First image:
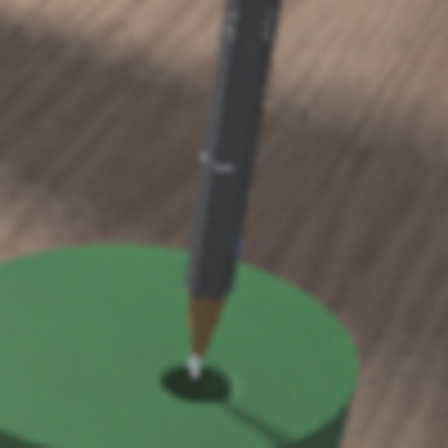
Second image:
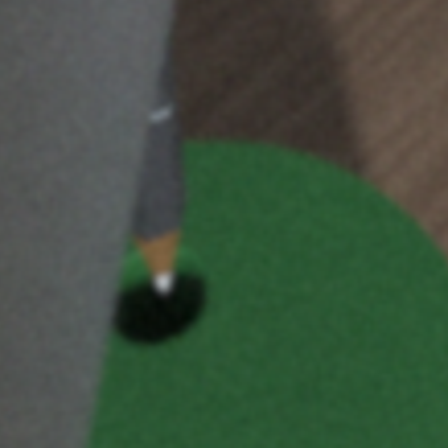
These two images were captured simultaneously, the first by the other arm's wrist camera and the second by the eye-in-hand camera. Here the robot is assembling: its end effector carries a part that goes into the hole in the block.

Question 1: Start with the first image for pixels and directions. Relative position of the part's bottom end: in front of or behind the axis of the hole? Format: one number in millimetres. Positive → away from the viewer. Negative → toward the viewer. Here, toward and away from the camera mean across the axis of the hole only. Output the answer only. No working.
0
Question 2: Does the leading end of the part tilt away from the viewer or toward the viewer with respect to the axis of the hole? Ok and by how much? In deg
0°
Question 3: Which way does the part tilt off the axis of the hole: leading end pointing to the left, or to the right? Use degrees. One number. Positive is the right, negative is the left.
0
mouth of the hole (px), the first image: (198, 382)
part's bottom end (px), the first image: (194, 375)
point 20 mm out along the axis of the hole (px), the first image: (217, 265)
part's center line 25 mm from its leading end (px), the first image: (218, 225)
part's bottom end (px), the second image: (164, 286)
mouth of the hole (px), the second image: (156, 294)
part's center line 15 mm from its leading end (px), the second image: (154, 211)
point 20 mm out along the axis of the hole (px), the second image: (143, 193)
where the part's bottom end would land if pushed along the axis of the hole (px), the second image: (164, 293)
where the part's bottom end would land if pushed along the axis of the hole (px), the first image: (193, 383)
